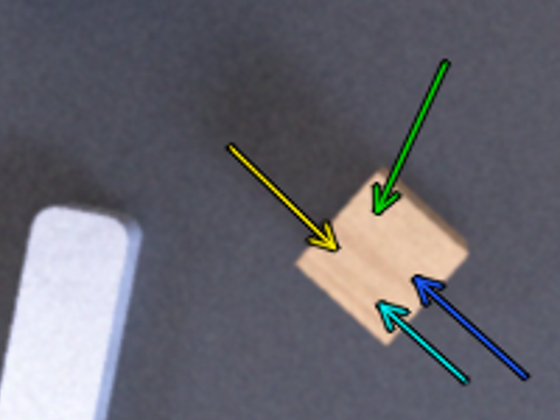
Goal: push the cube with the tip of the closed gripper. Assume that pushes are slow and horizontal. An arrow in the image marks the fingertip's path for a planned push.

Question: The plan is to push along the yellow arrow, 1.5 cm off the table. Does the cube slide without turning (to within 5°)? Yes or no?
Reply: No
